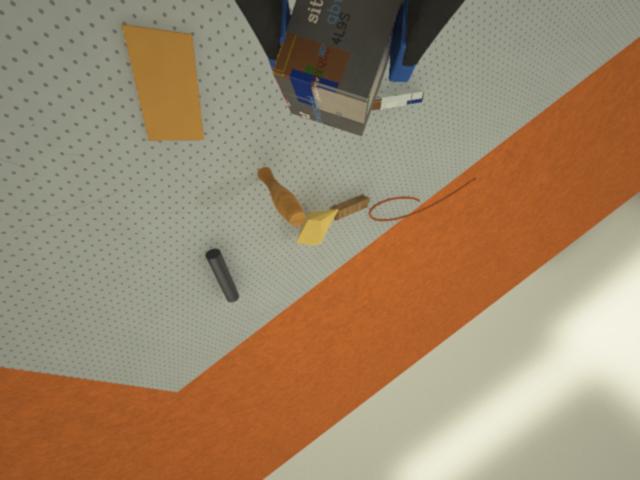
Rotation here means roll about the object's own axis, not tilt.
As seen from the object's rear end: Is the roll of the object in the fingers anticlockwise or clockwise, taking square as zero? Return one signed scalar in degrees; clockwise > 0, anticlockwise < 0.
16.0

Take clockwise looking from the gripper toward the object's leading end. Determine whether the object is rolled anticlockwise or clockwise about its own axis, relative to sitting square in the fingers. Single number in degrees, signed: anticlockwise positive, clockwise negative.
-16.0

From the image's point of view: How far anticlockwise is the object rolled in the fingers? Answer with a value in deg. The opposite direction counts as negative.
-16.0

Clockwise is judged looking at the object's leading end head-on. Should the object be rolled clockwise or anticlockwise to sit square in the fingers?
Clockwise
